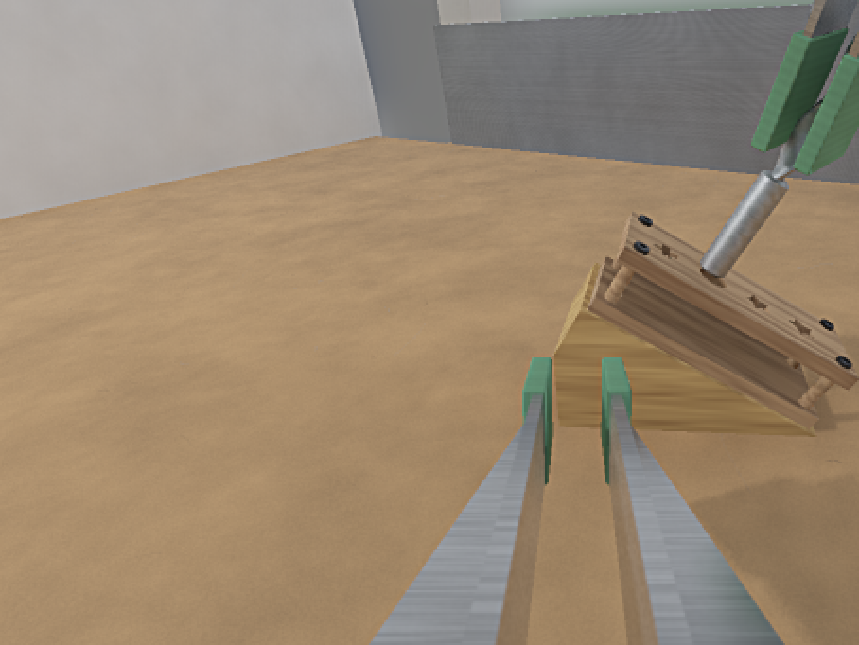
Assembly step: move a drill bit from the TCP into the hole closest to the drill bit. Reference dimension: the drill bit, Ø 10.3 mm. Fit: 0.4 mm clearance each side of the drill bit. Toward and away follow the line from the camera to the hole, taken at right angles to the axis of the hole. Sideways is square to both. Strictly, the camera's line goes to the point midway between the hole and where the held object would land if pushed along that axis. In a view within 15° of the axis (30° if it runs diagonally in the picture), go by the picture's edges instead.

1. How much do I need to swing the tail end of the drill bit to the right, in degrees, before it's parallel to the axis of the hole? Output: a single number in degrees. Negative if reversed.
0
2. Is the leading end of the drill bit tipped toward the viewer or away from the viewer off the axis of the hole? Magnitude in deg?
0°
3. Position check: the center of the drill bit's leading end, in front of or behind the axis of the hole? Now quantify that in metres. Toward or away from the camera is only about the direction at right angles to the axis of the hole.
Unclear from this view: somewhere between 0.004 m in front and 0.006 m behind. I'd look again from closer, or from another side.
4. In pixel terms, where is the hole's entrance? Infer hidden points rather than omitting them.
(713, 277)
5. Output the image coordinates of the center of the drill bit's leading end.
(710, 271)
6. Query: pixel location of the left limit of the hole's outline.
(700, 269)
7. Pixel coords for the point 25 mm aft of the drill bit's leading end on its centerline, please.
(755, 208)
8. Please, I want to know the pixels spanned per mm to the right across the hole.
2.8
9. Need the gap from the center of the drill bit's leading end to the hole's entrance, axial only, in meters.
0.002
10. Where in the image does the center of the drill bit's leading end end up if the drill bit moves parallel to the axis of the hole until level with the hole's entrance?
(707, 275)
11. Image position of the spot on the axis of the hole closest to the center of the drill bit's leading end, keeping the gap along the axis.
(716, 273)
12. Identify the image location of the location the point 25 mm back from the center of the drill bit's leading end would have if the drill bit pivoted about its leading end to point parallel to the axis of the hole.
(755, 208)
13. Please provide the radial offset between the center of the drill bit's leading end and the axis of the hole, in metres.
0.002
